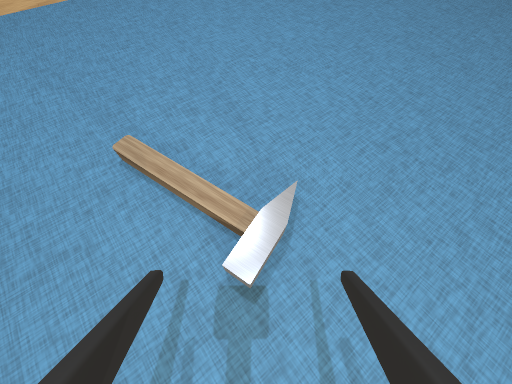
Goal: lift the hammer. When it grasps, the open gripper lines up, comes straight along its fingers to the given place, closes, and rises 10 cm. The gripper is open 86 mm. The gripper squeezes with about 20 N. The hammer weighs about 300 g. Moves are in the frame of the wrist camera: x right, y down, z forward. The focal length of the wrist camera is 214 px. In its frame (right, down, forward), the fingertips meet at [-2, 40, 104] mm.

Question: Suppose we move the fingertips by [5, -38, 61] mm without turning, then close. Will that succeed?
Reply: No

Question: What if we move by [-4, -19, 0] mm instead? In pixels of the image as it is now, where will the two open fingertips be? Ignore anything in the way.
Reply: [154, 236] and [332, 237]

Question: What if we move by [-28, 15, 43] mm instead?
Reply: [149, 272] and [274, 273]

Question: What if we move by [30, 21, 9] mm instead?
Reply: [228, 309] and [390, 309]

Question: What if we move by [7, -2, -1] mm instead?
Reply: [176, 272] and [355, 272]
